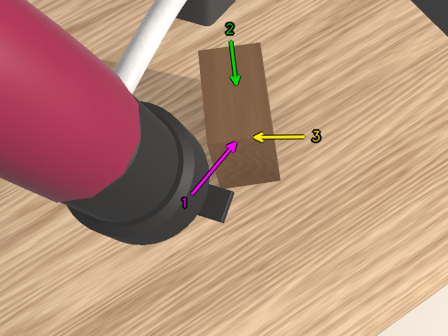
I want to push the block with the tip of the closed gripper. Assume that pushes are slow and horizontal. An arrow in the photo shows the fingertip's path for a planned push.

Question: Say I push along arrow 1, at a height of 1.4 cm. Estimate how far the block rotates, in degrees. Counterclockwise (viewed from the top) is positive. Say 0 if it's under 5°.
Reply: 20
